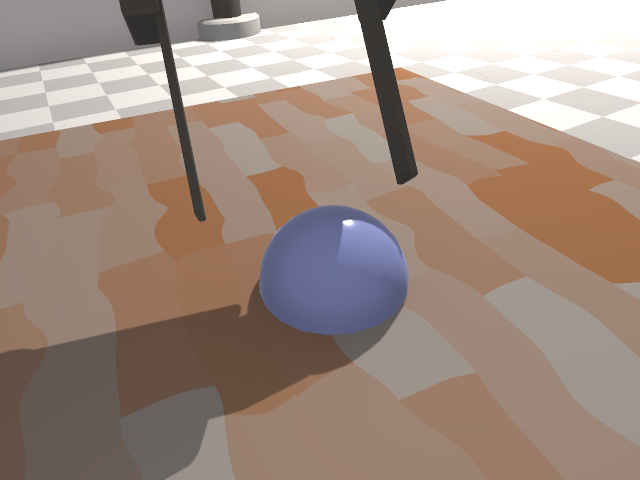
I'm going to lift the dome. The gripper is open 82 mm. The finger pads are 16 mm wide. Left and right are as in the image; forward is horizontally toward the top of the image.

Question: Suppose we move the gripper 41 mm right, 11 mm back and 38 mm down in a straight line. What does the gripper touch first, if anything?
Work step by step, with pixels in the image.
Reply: Path of the gripper's tip: [309, 198] to [410, 284]
Height above the table: 30 mm to -7 mm
After 28 mm, a finger hits the dome at [261, 262].
Answer: The dome
